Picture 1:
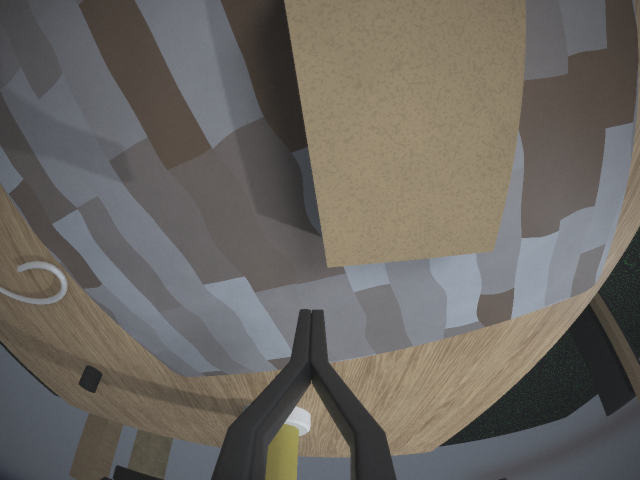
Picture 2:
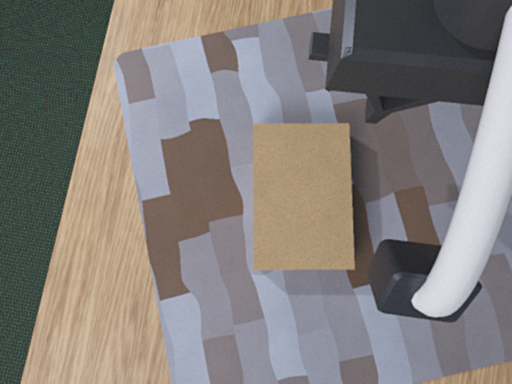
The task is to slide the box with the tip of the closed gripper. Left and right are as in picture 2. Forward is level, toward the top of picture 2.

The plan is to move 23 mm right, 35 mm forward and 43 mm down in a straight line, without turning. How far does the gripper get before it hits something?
All the way
